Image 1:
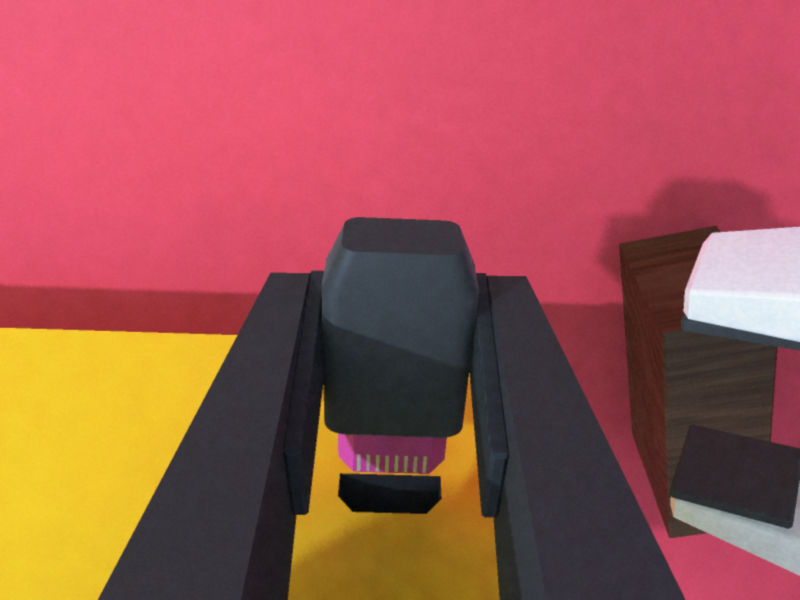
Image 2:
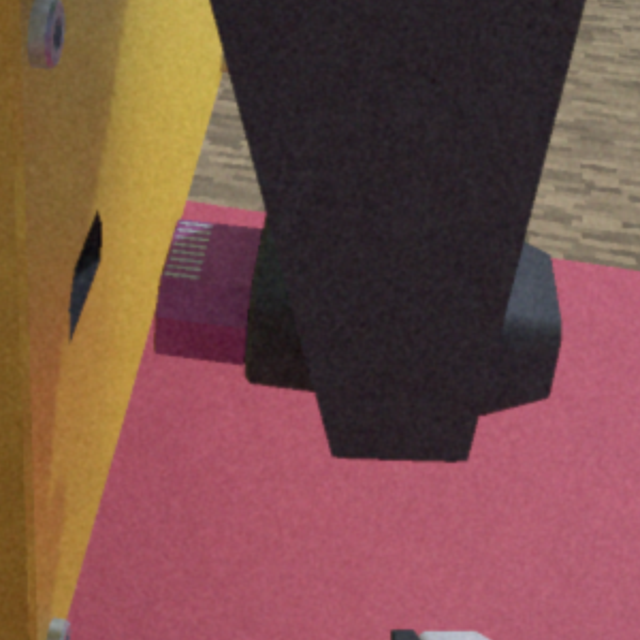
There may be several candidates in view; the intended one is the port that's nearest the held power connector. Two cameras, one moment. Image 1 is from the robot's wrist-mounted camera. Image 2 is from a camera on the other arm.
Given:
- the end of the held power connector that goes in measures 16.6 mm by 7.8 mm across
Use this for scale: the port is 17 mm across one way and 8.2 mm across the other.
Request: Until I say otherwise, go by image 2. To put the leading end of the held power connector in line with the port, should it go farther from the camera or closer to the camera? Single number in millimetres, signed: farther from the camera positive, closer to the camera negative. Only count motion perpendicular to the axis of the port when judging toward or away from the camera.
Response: 0.1

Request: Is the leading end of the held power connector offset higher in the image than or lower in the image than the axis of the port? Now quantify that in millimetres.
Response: higher, 0.1 mm
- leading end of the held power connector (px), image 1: (391, 455)
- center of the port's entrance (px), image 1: (389, 493)
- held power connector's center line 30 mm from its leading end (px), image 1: (399, 296)
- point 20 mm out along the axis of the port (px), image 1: (393, 401)
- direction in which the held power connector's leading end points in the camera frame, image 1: [-0.04, 0.83, 0.56]
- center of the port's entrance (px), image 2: (86, 269)
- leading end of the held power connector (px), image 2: (167, 277)
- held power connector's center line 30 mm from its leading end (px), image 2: (453, 312)
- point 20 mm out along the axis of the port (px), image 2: (270, 291)
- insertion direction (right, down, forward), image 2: [-0.98, -0.10, 0.17]
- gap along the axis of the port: 8.9 mm
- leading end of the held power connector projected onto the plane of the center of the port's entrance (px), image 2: (86, 267)
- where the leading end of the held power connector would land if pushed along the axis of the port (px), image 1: (389, 494)
